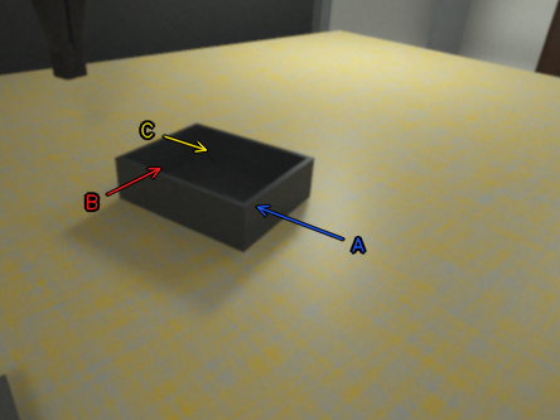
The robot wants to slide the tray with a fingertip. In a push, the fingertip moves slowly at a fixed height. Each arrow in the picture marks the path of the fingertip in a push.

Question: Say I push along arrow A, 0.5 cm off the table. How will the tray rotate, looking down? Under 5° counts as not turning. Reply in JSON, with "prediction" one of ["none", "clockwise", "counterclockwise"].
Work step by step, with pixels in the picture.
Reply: The push goes from [342, 239] to [257, 207].
In the picture, it goes mostly left.
The center of mass is at [216, 183]. Projected to the push's height, it's at [216, 191].
The push's line passes through the center of mass.
Pushing left, through the center of mass, slides it with almost no turn.
Answer: {"prediction": "none"}
